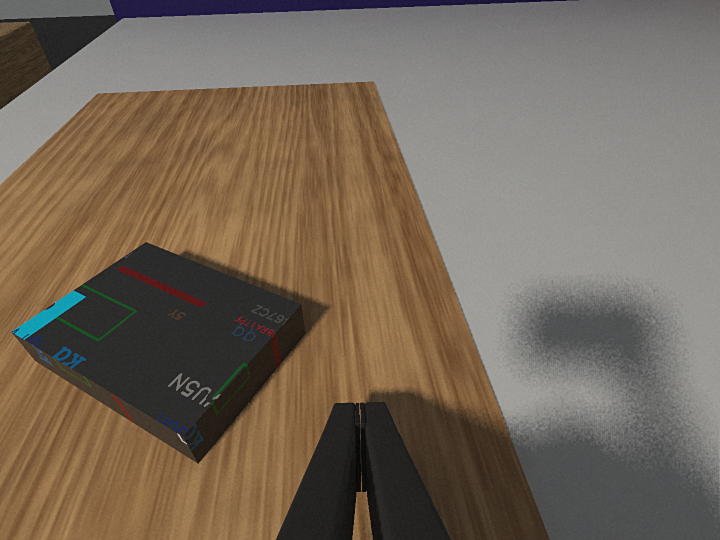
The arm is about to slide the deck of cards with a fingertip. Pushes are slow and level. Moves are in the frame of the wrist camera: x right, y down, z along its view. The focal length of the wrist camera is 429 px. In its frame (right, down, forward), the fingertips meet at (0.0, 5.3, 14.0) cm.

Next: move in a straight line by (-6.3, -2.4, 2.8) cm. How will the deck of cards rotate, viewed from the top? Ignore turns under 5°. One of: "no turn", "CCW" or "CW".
no turn
